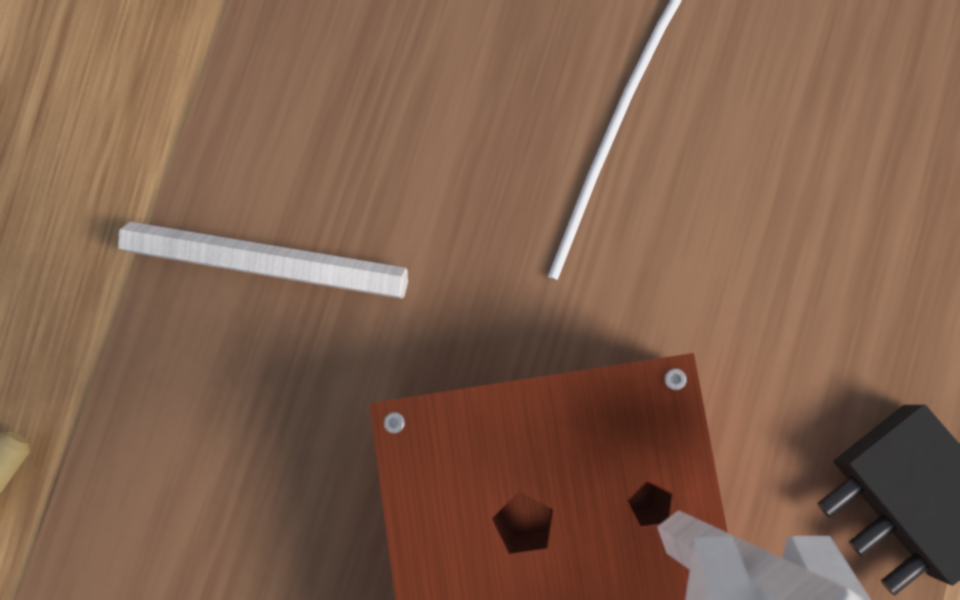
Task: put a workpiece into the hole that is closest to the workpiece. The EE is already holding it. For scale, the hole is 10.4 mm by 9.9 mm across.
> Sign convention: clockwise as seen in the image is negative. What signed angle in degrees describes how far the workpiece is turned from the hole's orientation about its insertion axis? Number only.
-8
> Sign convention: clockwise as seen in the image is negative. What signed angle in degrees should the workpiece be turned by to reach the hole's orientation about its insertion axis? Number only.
8
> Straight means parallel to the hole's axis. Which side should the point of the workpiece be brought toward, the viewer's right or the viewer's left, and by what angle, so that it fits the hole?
The viewer's right, 4°
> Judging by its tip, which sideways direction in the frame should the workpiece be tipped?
Right
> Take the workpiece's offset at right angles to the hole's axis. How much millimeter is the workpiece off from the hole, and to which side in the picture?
3 mm to the right
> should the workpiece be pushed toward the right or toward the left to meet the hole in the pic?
toward the left
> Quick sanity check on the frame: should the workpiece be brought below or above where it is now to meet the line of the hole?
Above
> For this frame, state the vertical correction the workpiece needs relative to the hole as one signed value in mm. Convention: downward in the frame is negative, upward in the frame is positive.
+3 mm
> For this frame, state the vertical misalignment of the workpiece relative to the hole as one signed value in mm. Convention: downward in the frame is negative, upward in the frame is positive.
-3 mm
